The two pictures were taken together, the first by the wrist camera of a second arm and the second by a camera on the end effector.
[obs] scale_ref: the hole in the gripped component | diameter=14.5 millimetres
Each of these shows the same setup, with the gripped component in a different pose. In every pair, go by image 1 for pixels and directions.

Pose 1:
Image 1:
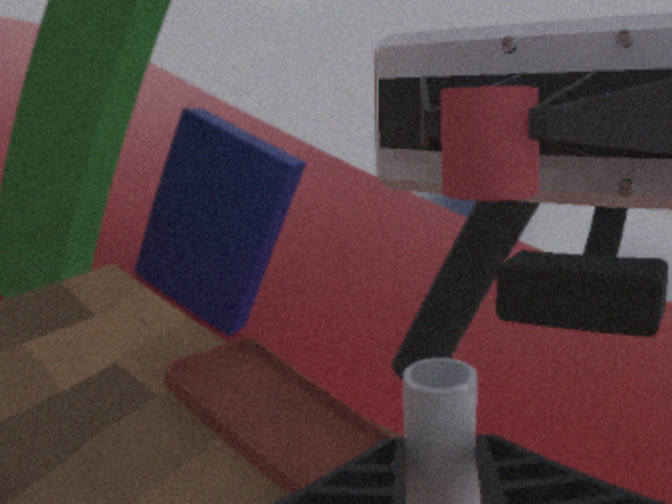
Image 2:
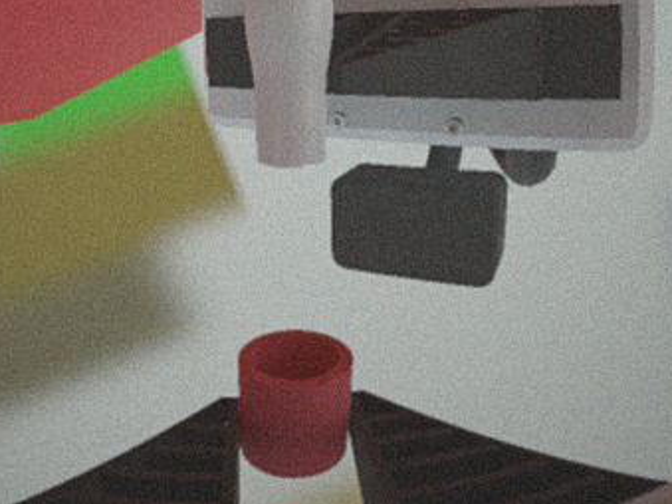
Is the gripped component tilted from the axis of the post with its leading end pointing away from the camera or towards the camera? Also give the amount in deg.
Towards, 2 deg
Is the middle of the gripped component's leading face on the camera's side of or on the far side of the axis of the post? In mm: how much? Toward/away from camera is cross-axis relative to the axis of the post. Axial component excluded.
Far side, 18.8 mm
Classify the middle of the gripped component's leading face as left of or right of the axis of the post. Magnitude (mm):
Right, 8.9 mm
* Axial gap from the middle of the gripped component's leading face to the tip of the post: 29.2 mm

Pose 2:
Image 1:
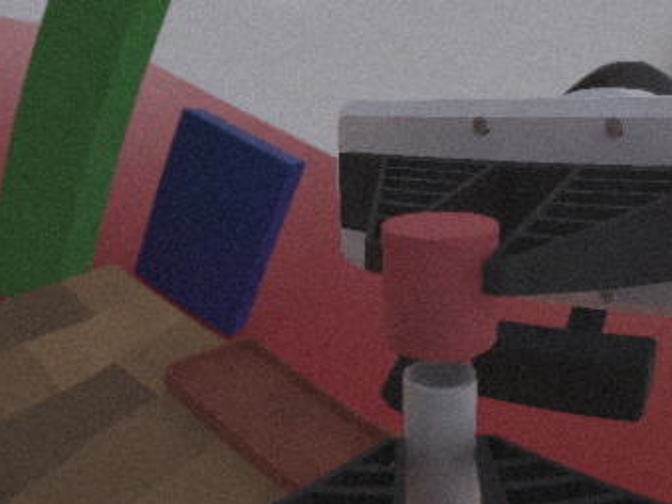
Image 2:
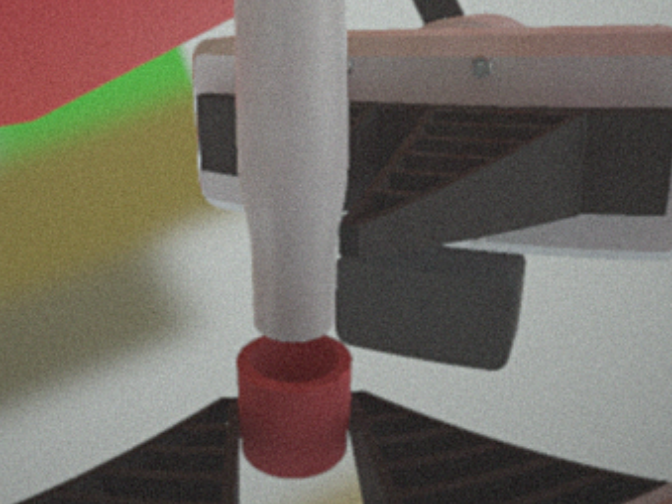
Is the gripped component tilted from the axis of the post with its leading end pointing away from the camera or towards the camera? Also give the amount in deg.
0 deg
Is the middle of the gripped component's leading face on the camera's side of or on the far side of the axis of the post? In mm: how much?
0.0 mm
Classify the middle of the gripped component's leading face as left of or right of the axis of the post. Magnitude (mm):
0.0 mm
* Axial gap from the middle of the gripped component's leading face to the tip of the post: 7.2 mm

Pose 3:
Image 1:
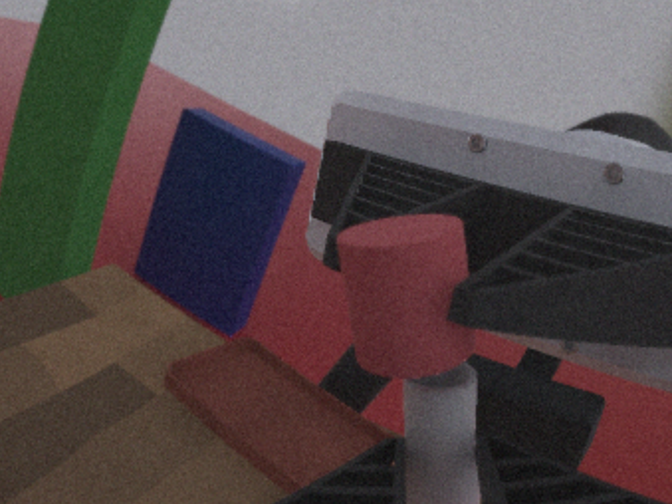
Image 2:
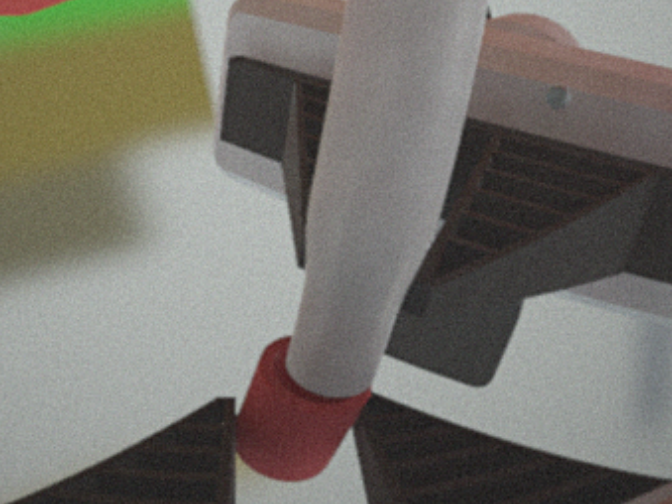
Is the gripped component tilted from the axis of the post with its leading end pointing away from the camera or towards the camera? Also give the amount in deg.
0 deg
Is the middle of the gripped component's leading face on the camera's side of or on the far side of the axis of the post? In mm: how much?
Camera's side, 7.0 mm
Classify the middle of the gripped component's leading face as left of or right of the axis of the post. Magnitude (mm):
Left, 3.9 mm
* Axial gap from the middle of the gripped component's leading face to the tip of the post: 8.2 mm

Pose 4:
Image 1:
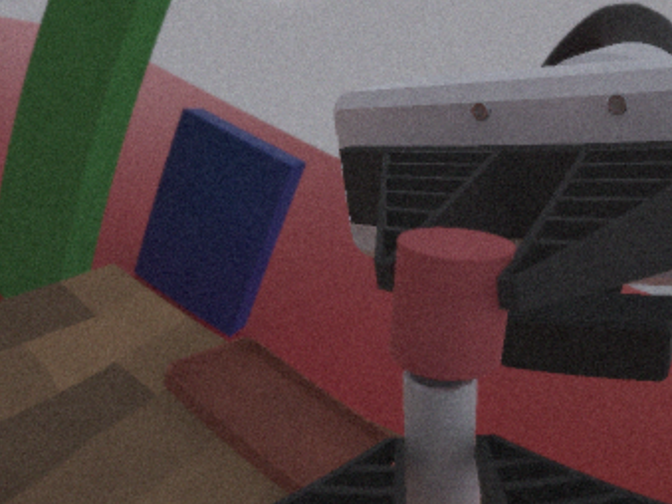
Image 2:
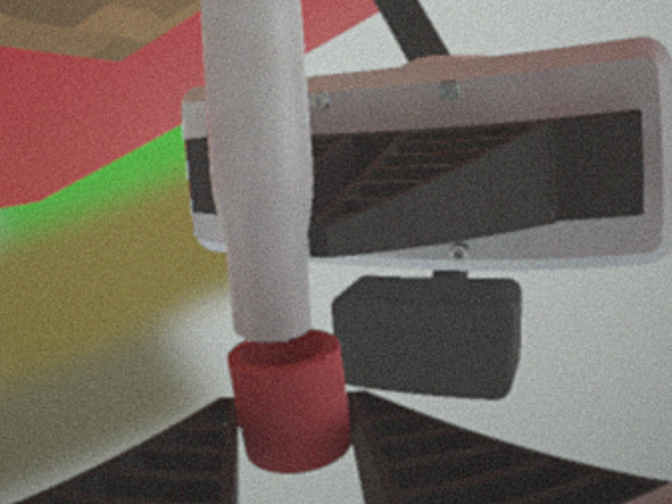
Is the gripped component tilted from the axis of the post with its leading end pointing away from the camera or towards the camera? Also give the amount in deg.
0 deg
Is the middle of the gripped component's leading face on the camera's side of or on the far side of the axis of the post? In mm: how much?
Camera's side, 1.4 mm
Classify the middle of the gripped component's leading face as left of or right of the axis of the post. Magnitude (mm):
Right, 0.8 mm
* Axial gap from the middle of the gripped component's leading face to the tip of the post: 4.5 mm
